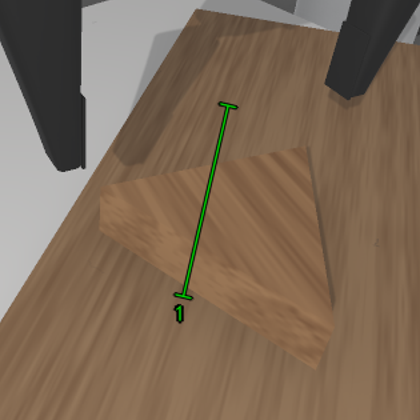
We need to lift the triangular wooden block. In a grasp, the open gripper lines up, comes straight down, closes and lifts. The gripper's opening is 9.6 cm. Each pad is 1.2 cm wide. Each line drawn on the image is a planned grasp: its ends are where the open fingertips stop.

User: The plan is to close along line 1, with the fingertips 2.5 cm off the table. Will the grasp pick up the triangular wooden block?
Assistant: No
